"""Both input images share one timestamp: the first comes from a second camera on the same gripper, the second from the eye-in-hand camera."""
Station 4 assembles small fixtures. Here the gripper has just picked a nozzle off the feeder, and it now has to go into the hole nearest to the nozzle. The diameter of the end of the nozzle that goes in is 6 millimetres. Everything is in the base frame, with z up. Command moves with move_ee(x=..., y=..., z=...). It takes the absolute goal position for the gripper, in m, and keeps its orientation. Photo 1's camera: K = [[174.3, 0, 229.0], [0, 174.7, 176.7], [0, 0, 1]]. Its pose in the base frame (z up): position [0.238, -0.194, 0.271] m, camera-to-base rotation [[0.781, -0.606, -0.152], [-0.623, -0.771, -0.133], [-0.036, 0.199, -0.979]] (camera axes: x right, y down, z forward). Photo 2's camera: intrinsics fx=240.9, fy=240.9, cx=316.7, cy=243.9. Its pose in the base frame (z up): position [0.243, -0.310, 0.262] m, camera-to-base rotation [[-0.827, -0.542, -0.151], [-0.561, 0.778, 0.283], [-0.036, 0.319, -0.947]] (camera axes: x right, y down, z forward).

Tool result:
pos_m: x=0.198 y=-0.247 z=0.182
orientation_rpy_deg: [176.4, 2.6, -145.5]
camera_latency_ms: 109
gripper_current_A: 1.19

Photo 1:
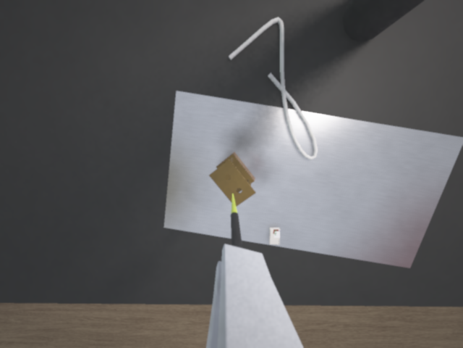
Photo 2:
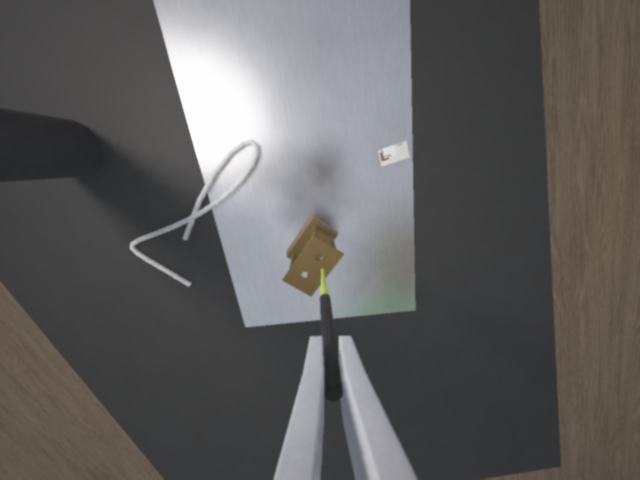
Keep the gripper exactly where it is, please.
move_ee(x=0.198, y=-0.247, z=0.182)
